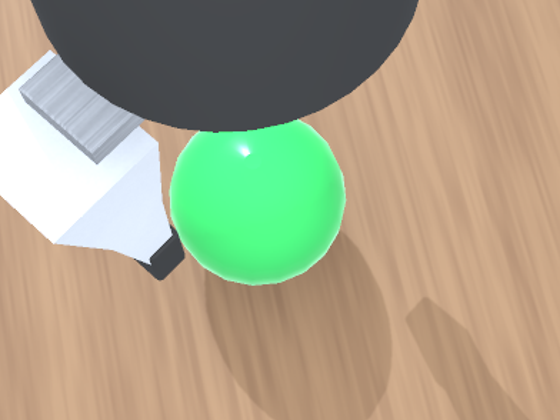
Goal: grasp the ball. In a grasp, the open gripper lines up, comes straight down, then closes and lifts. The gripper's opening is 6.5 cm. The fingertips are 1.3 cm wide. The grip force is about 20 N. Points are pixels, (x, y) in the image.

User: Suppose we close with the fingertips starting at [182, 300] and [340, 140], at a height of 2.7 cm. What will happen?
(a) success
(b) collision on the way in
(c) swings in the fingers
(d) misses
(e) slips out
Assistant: a
